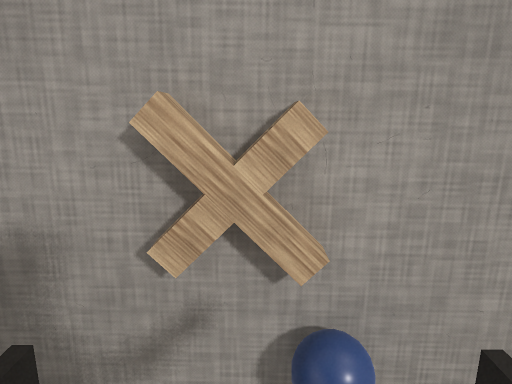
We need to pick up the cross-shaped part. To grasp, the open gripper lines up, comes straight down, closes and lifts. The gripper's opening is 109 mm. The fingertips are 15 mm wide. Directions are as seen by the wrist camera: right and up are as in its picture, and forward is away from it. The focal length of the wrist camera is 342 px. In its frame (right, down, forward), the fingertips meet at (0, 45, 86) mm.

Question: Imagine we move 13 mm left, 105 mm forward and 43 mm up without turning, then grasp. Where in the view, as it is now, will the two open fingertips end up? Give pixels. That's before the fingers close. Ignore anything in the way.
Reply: (136, 194) and (331, 195)

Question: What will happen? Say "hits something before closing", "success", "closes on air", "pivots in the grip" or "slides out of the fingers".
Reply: success

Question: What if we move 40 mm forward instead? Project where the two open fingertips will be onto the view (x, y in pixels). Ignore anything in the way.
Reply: (109, 312) and (403, 314)

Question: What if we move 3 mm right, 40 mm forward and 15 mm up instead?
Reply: (117, 271) and (413, 273)

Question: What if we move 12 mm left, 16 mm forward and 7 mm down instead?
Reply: (34, 365) and (400, 369)
